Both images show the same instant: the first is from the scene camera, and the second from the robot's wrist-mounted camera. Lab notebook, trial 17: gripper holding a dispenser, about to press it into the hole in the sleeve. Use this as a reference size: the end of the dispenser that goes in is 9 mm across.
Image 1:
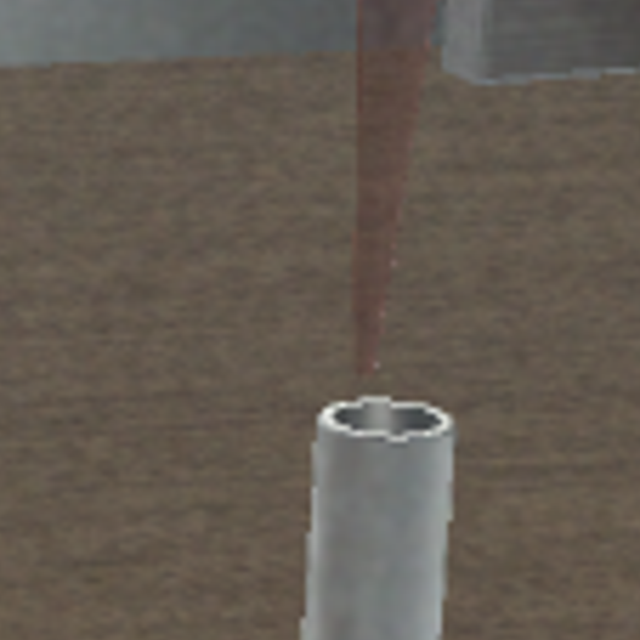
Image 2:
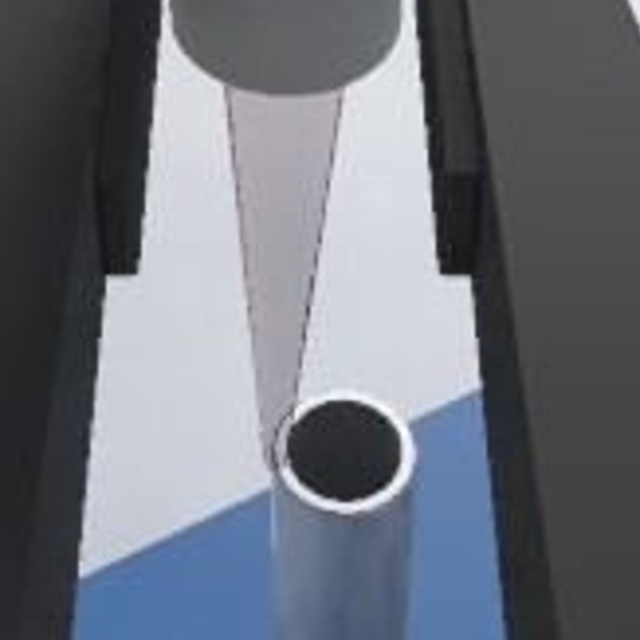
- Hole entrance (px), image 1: (386, 418)
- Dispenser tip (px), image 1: (363, 374)
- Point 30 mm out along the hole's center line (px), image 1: (408, 99)
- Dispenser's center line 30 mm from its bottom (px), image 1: (393, 46)
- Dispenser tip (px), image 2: (275, 462)
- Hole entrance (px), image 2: (344, 449)
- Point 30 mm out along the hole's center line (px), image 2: (351, 210)
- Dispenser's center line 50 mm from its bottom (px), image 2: (286, 4)
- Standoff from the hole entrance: 6 mm
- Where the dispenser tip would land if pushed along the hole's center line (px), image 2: (275, 509)
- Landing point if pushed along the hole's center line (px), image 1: (359, 442)
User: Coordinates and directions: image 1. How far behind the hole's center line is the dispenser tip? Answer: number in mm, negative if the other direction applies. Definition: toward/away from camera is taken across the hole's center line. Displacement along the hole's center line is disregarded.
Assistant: -8
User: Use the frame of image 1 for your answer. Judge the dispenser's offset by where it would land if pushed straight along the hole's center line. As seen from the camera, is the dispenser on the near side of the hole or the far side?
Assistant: near
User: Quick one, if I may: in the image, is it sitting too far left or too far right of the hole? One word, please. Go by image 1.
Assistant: left
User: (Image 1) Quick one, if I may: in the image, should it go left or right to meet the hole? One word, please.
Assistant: right
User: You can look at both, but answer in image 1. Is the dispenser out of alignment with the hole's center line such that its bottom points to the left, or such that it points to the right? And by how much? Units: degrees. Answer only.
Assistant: Left, 1 degree
